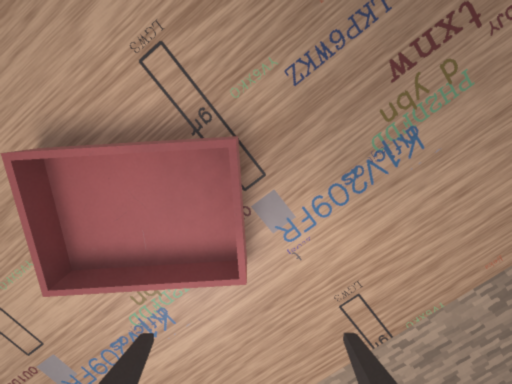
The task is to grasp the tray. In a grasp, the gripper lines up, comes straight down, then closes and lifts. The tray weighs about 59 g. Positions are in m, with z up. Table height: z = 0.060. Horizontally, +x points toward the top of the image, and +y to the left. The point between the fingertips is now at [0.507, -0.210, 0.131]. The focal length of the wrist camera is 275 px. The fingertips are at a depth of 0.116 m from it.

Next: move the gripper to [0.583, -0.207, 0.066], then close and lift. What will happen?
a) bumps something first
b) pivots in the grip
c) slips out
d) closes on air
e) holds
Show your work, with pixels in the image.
Open fingertips: [174, 139] and [311, 141]
Their height above the table: 0.006 m
Way in: a finger hits the tray at [164, 146].
Answer: a
